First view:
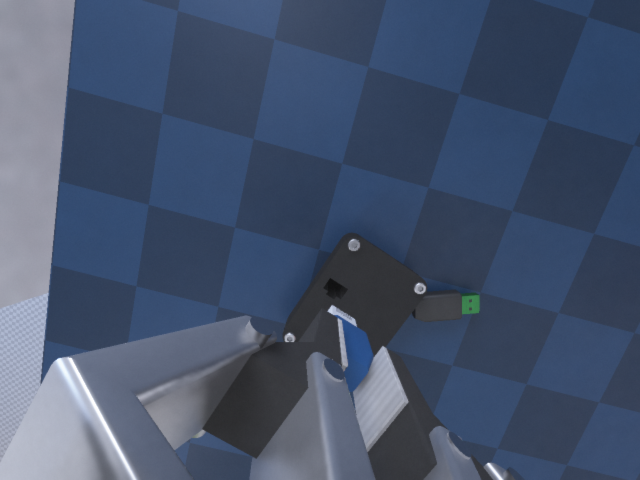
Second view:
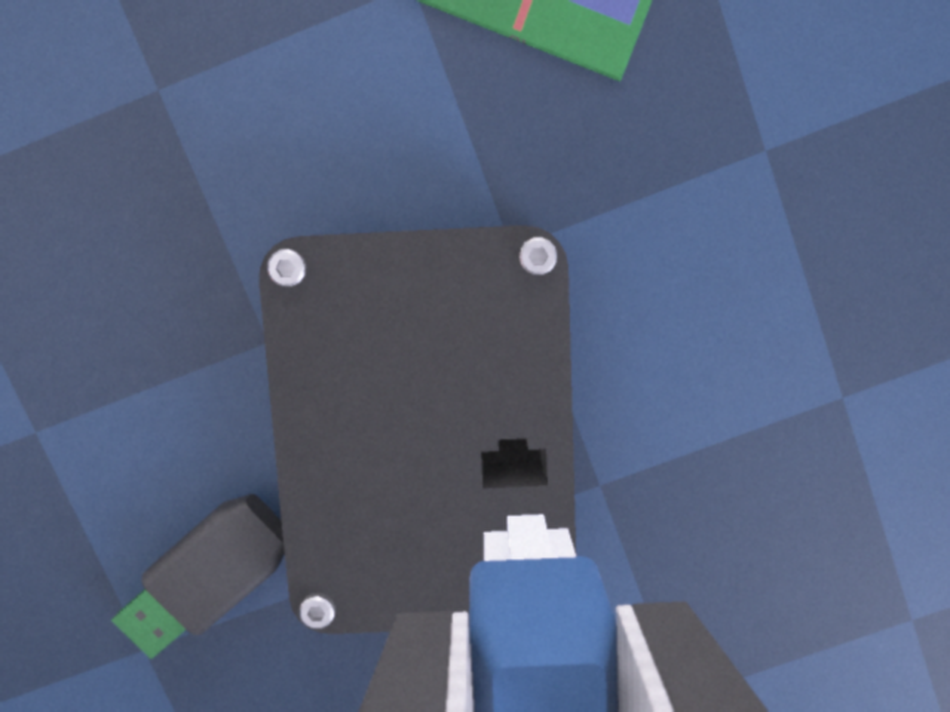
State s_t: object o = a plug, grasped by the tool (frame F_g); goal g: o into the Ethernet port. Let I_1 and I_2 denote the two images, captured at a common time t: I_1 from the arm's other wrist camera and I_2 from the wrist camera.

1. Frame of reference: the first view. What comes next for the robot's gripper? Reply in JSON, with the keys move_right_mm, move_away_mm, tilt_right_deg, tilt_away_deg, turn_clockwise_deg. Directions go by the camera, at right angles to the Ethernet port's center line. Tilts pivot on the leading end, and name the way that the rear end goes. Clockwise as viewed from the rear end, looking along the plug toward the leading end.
{"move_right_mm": 0.0, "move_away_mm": 0.0, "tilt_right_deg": 0, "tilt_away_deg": 0, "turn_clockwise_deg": 0}
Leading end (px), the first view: (339, 317)
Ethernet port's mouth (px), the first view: (335, 288)
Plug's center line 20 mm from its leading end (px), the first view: (342, 345)
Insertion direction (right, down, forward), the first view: [0.00, -0.16, 0.99]
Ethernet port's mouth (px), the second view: (514, 468)
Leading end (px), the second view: (526, 552)
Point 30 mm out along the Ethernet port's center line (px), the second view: (524, 535)
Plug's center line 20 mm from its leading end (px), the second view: (538, 630)
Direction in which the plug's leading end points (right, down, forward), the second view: [0.00, -0.17, 0.99]
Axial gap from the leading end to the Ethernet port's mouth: 3.5 cm
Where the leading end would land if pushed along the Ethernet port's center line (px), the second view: (514, 469)
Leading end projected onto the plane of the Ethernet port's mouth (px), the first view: (335, 288)
